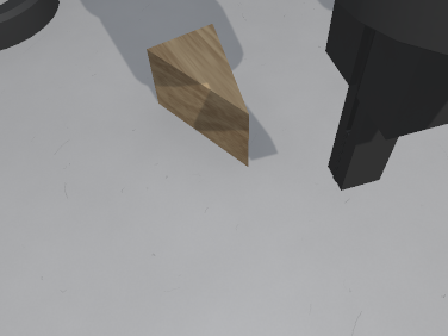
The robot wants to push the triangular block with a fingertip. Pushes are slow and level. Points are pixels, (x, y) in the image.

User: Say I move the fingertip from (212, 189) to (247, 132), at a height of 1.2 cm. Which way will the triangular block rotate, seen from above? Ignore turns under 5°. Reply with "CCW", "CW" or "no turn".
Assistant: CCW
